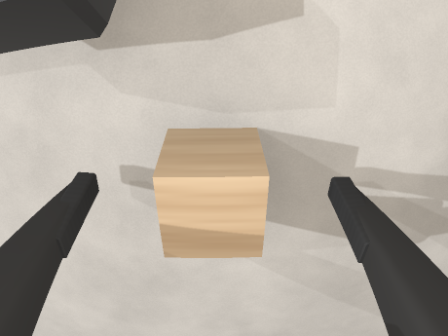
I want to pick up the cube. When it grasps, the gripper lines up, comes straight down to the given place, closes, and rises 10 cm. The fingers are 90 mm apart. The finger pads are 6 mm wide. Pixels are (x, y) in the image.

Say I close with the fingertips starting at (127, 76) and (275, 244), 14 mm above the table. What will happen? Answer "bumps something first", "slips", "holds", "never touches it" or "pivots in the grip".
holds
